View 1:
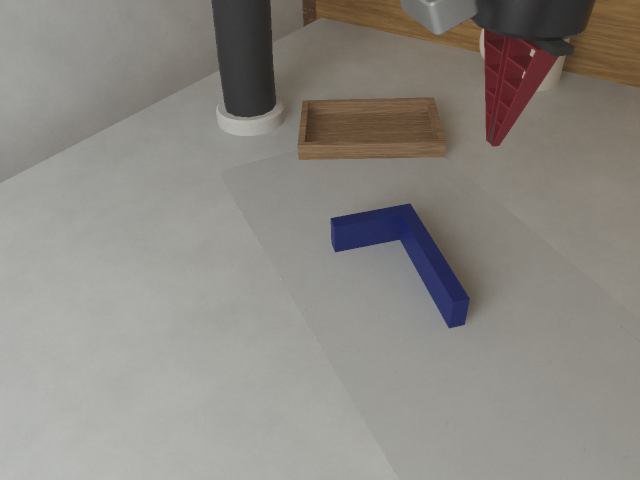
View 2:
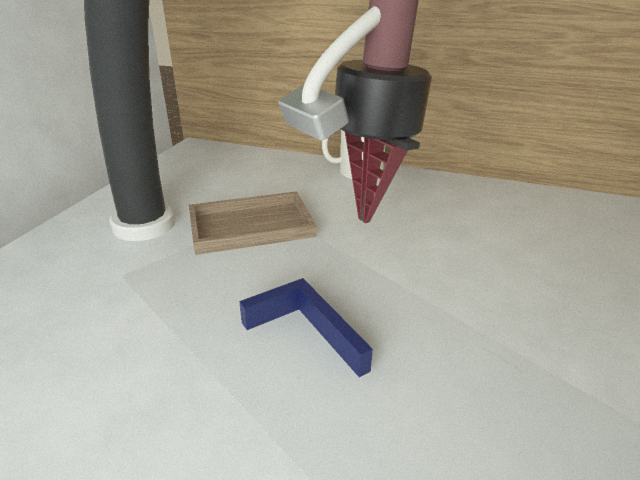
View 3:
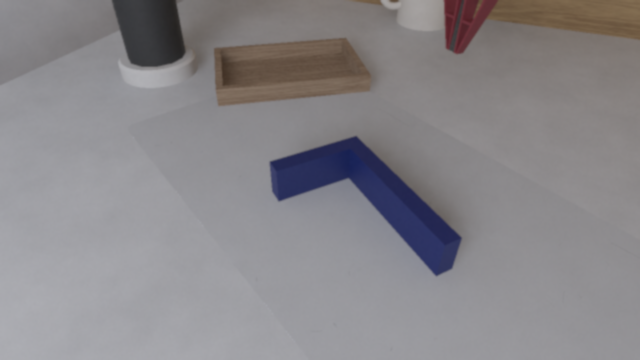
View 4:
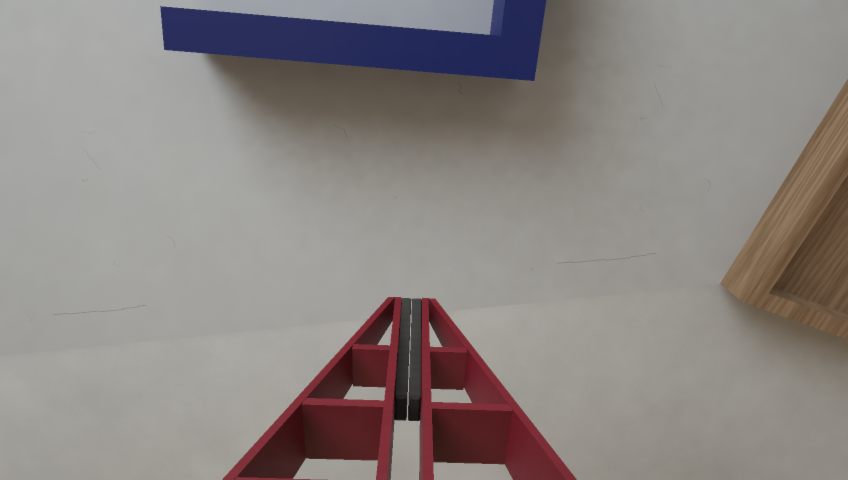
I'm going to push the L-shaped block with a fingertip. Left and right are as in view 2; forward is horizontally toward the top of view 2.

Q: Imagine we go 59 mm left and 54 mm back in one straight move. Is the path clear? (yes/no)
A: yes
